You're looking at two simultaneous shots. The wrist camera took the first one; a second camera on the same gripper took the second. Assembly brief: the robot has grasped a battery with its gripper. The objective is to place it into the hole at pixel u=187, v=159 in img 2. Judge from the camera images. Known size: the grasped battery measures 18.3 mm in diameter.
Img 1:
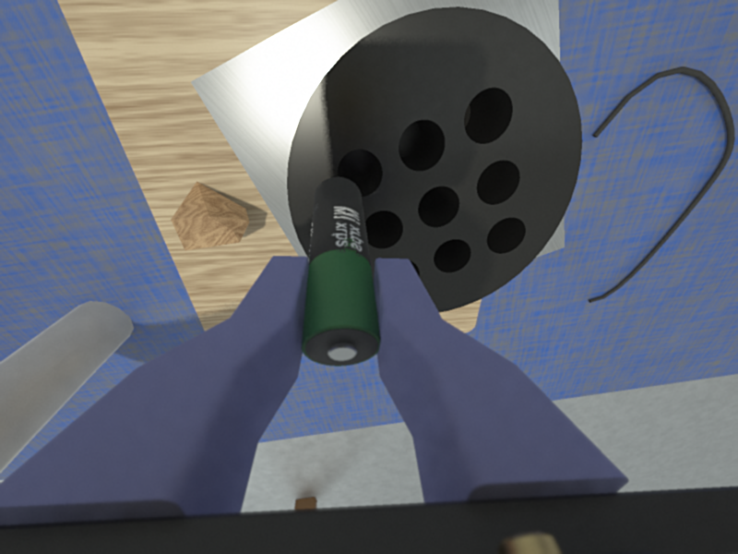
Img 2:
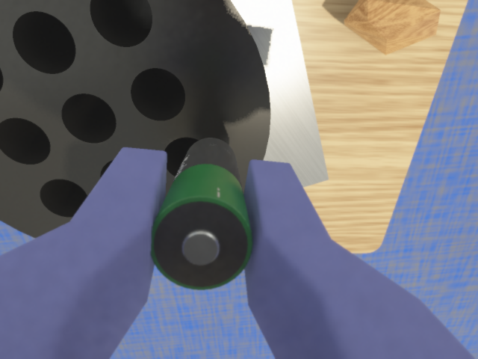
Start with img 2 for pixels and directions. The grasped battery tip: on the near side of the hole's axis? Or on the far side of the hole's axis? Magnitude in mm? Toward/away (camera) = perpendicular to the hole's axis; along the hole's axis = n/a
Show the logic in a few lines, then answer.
Tip at [210, 162], hole at [187, 159]
Gap along the axis ≈ 14.1 mm
Pushed straight in, it lands at [211, 145]
Its miss has a component of 15.6 px to the near side
Scale that way ≈ 2.25 px/mm
Offset = 15.6 / 2.25 = 6.9 mm
Answer: Near side, 6.9 mm
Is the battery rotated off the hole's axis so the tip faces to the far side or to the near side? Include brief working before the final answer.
Tip at [210, 162]
50 mm back along its center line: [204, 214]
If it were straight, that would be at [209, 264]
The difference has a component of 44.5 px to the near side
At about 3.4 px/mm, that's 44.5 / 3.4 = 13.1 mm
Its tail end leans asin(13.1 / 50) = 15° that way, so its tip points to the far side
Answer: Far side
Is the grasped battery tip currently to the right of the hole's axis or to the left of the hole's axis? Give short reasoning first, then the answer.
Tip at [210, 162], hole at [187, 159]
Gap along the axis ≈ 14.1 mm
Pushed straight in, it lands at [211, 145]
Its miss has a component of 22.5 px right
Scale that way ≈ 2.53 px/mm
Offset = 22.5 / 2.53 = 8.9 mm
Answer: Right
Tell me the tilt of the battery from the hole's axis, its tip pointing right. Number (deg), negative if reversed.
2
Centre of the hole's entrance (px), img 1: [360, 174]
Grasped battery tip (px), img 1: [338, 198]
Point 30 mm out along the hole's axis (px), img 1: [363, 191]
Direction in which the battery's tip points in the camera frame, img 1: [-0.09, -0.72, 0.69]
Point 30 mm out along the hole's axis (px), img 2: [181, 202]
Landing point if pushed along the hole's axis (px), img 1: [339, 189]
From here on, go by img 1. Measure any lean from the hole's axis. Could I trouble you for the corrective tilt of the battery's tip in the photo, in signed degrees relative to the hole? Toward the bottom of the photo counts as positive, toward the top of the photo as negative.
+15°
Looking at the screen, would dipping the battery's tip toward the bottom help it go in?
Yes
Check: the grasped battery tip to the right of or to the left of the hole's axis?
Left
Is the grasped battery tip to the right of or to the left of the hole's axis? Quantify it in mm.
Left, 9.2 mm
